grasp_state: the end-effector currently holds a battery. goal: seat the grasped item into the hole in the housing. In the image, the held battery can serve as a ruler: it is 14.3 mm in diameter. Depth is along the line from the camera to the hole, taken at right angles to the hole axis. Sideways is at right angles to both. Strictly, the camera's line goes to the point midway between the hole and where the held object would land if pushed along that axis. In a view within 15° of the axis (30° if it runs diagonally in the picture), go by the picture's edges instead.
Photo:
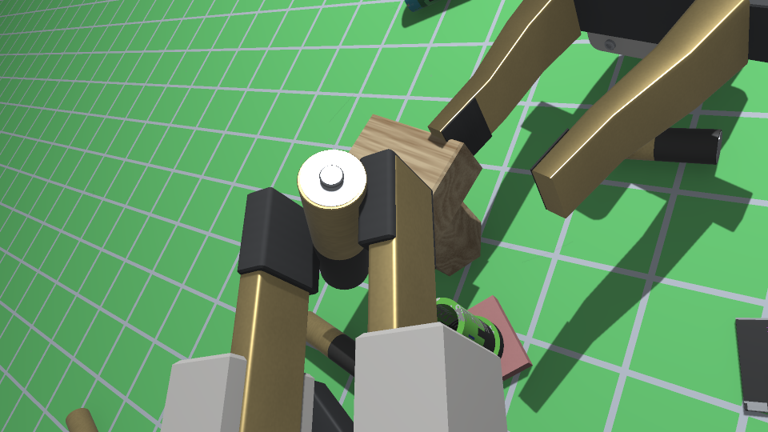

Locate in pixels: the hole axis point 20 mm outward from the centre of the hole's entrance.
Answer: (415, 309)
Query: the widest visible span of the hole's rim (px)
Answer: 41 px
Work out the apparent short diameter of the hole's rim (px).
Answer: 36 px
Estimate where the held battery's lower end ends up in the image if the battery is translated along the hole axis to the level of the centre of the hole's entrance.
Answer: (439, 323)
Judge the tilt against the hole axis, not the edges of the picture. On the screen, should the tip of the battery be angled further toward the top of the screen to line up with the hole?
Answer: Yes
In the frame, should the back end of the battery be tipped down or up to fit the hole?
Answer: down
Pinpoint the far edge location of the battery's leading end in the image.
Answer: (326, 251)
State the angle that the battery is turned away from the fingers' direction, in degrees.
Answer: 89°
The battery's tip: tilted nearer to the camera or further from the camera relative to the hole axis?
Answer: further
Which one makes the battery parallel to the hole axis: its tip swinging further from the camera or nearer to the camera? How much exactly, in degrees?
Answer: nearer, 26°
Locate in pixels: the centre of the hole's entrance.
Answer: (439, 323)
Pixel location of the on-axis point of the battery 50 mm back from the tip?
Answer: (331, 178)
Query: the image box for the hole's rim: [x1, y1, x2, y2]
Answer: [421, 303, 458, 343]
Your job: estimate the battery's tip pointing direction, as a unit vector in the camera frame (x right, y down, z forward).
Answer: [-0.01, 0.44, 0.90]
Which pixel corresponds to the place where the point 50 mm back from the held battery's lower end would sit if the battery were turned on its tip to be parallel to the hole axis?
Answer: (216, 188)
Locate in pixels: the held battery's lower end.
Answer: (344, 266)
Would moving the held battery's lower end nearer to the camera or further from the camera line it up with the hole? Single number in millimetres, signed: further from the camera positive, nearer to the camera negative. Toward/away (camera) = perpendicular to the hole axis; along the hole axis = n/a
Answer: 0
